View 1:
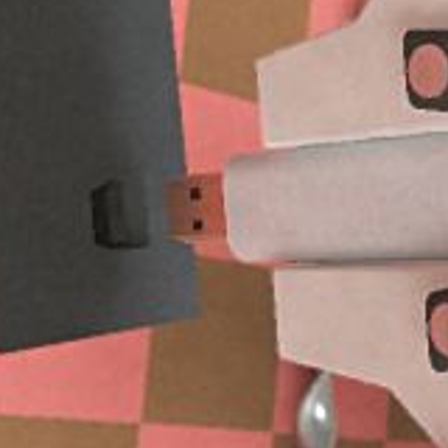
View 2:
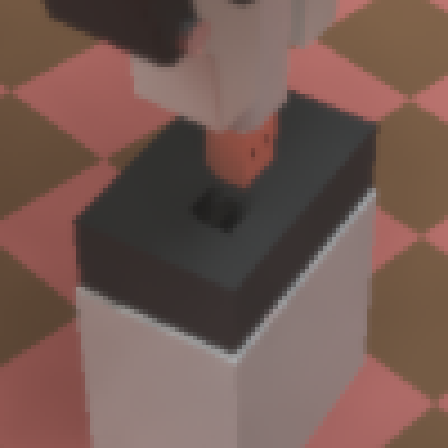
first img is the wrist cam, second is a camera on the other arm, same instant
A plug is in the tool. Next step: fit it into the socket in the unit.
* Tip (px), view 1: (189, 209)
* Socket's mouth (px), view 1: (119, 214)
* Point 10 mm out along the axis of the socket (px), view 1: (168, 211)
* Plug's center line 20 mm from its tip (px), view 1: (310, 202)
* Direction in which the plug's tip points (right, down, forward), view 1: [-0.67, 0.09, 0.74]
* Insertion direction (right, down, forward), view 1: [-0.64, 0.10, 0.76]
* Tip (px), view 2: (237, 164)
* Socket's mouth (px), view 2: (222, 207)
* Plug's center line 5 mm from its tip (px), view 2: (238, 139)
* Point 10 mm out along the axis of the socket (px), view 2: (221, 158)
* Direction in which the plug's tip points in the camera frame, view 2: [-0.10, 0.70, 0.71]
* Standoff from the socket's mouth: 10.2 mm
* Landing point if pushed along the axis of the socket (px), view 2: (238, 214)
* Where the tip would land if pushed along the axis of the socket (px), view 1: (139, 212)
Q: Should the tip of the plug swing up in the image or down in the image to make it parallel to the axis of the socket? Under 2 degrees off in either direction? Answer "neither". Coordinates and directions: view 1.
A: neither
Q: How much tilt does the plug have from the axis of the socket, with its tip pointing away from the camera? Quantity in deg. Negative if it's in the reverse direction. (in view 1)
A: -2.2
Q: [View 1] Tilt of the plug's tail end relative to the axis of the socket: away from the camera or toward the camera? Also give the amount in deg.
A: 2.2 degrees away
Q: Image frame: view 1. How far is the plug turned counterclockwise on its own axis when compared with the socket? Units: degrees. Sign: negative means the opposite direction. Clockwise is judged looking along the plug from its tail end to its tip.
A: -1.0
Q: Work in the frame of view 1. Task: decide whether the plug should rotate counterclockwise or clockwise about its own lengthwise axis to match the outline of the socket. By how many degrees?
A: 1.0 degrees counterclockwise
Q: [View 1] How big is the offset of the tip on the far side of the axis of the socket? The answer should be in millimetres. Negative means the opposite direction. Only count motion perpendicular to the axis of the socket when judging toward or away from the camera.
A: 2.9
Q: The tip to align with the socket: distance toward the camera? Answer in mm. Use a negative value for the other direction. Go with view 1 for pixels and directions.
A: 2.9
